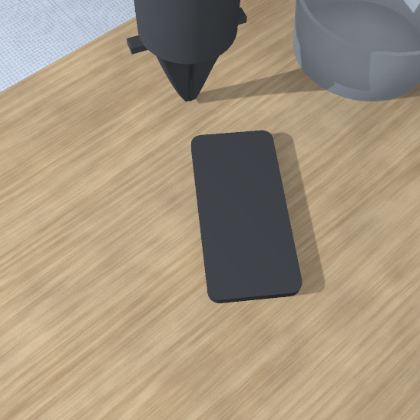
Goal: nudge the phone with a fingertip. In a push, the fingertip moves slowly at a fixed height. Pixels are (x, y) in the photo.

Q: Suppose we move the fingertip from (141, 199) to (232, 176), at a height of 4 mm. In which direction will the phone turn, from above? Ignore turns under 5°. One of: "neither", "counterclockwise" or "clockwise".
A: clockwise
